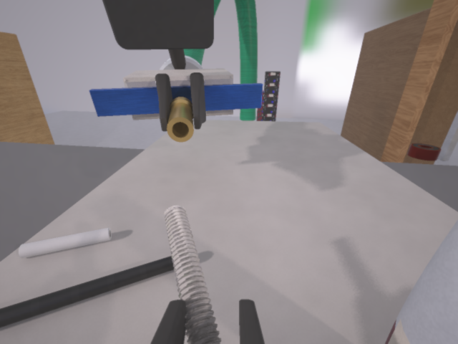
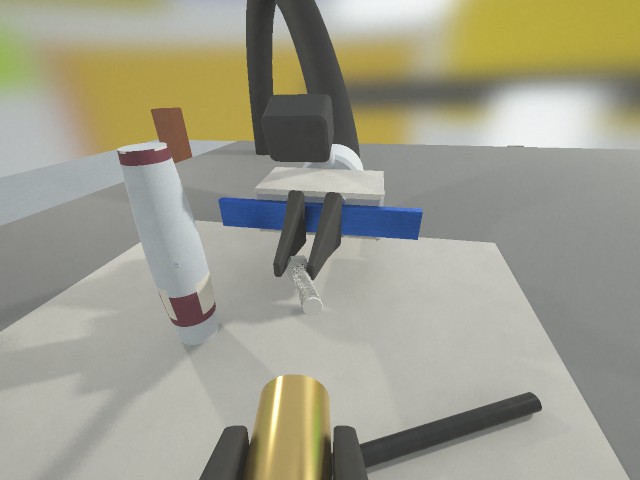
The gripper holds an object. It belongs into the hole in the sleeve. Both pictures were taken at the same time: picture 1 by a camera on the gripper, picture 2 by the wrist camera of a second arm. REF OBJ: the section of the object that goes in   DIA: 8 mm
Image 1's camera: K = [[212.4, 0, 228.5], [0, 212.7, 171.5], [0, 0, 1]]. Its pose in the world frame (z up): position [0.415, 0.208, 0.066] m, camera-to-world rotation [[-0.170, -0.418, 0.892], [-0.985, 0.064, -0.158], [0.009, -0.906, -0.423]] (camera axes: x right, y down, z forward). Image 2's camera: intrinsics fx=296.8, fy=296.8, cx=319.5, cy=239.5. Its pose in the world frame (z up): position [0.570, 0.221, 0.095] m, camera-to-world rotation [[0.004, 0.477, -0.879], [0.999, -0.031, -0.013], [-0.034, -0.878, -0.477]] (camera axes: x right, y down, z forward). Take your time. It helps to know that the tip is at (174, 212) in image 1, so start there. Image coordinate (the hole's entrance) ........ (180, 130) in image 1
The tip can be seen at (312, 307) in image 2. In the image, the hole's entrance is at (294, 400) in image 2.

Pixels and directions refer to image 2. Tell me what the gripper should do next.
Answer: Swing the object's tail end 10° to the right and 10° nearer to the camera, pivoting on its tip. Shift the object 3.3 mm to the left and 12.9 mm nearer to the camera. Then guide it straight in.
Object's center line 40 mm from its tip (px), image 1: (203, 338)
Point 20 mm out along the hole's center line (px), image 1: (179, 145)
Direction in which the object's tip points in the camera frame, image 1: [-0.35, -0.61, 0.71]
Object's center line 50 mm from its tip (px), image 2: (297, 266)
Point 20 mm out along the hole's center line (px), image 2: (300, 334)
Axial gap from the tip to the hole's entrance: 51.1 mm
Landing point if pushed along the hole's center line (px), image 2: (307, 443)
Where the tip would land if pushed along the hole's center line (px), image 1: (178, 152)
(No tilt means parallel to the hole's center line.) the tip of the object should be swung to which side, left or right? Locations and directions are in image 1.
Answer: right
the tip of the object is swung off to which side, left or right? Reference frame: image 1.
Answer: left
